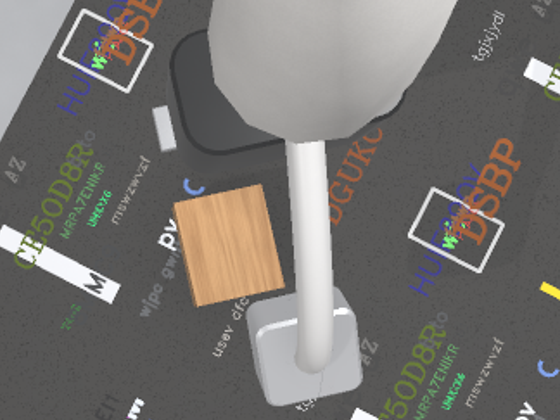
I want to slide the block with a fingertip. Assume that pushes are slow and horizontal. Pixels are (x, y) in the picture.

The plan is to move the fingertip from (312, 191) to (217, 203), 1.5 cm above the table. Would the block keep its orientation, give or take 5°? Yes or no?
No
